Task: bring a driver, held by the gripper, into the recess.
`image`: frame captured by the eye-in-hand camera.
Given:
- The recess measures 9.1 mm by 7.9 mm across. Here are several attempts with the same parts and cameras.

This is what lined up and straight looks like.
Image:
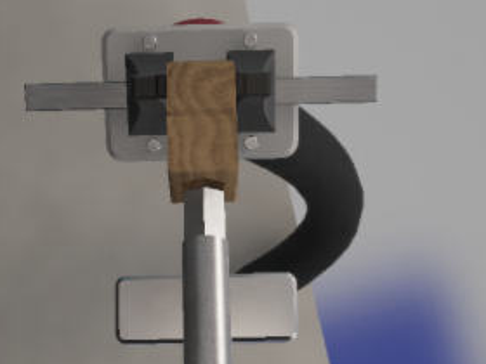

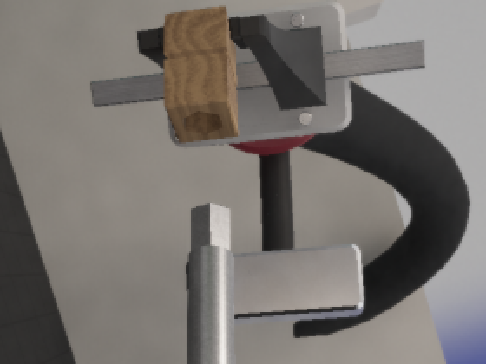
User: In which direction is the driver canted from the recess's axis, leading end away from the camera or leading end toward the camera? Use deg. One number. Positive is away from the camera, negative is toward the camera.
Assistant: +6

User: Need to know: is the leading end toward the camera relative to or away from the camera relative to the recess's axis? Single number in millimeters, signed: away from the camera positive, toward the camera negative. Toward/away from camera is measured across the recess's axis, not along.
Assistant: 0
